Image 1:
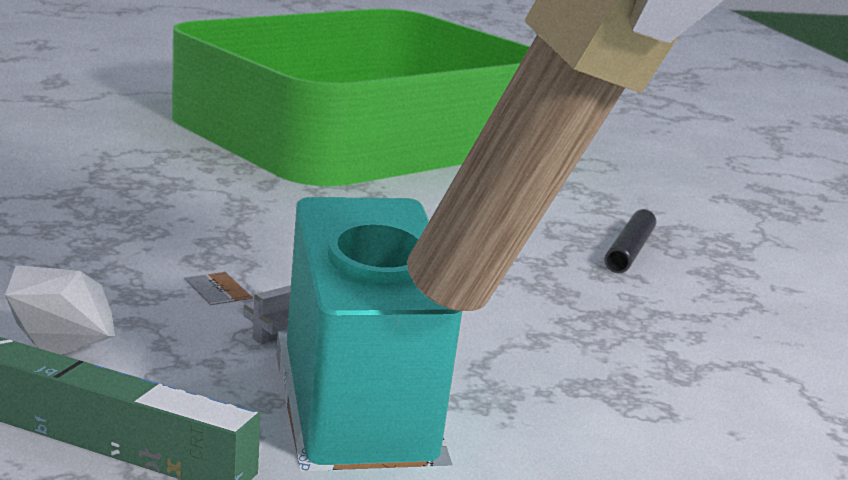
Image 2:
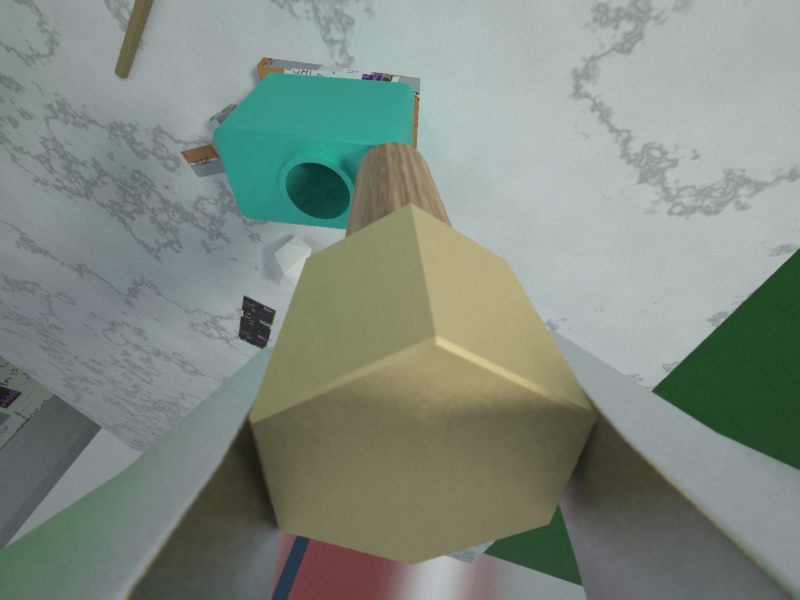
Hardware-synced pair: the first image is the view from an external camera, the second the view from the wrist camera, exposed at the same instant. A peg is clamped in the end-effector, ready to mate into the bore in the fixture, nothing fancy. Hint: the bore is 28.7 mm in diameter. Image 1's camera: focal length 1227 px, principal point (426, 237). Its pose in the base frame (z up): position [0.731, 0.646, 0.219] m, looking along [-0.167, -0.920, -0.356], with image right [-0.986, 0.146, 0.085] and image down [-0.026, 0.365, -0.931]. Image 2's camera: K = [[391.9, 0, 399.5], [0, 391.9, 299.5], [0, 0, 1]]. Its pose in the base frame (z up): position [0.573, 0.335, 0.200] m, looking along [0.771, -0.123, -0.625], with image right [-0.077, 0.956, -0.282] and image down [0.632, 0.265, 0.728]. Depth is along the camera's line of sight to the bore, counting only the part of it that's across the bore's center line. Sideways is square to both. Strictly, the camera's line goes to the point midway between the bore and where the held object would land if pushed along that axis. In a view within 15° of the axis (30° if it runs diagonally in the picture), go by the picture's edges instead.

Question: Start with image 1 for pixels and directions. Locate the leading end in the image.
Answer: (445, 283)
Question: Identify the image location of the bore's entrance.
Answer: (380, 245)
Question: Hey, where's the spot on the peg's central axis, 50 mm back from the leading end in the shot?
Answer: (521, 159)
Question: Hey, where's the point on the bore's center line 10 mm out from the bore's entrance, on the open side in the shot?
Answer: (383, 219)
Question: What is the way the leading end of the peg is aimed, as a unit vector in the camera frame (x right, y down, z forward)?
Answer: [-0.43, 0.73, 0.53]
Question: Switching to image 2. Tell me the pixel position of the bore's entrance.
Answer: (317, 192)
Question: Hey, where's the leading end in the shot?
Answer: (393, 179)
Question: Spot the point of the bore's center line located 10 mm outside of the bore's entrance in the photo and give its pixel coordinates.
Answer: (311, 206)
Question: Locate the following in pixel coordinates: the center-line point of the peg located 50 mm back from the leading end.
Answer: (398, 228)
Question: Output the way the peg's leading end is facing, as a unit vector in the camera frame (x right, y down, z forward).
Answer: [-0.04, -0.54, 0.84]
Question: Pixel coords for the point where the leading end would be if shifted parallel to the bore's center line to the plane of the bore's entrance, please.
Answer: (395, 170)
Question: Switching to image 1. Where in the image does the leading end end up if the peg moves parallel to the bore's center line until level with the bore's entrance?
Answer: (443, 300)
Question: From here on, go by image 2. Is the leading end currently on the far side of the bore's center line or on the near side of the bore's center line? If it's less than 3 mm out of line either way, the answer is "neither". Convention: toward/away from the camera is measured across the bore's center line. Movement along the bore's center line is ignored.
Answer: Near side
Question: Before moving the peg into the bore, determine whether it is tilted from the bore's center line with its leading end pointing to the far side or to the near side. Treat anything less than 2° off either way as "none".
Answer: Far side
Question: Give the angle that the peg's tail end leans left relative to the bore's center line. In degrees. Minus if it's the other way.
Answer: -2.8
